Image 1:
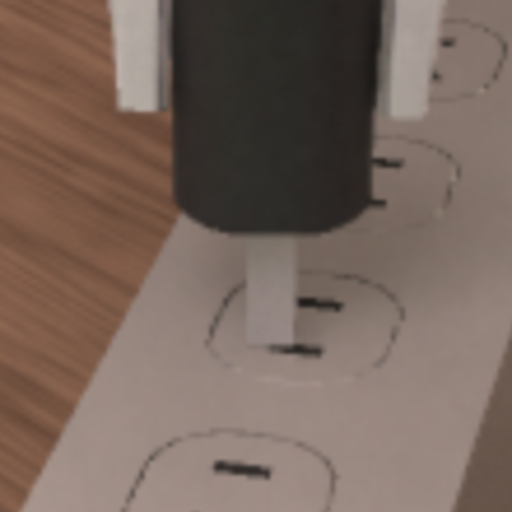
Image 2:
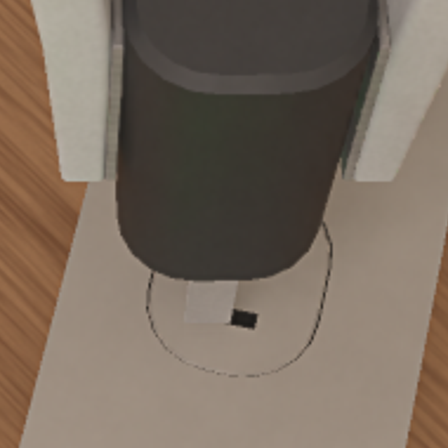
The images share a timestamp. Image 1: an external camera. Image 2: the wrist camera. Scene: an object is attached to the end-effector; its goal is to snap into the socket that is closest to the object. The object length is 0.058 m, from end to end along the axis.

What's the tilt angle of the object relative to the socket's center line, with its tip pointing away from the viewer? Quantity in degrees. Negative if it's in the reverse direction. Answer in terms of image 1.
0.0
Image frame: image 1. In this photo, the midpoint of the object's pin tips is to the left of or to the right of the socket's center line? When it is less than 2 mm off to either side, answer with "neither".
Left
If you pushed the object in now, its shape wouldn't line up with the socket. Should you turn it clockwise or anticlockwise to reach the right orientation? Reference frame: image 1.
Turn it clockwise.
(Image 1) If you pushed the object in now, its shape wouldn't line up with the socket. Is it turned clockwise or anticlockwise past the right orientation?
It's turned anticlockwise past it.
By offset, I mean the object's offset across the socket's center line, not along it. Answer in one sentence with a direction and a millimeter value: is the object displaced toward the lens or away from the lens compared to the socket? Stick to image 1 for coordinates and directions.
It is displaced 1 mm toward the lens.
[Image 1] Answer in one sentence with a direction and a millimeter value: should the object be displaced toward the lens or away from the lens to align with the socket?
It should be displaced 1 mm away from the lens.
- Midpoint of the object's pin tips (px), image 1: [269, 320]
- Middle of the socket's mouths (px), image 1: [305, 326]
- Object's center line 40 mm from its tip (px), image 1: [274, 46]
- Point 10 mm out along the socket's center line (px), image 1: [307, 260]
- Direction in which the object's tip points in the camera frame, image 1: [0.01, 0.82, 0.57]
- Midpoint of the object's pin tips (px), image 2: [205, 278]
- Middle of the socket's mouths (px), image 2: [239, 276]
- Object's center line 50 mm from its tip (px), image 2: [243, 37]
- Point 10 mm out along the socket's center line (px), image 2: [247, 238]
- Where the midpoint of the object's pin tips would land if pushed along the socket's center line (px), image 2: [204, 282]
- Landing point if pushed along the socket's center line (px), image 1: [269, 329]
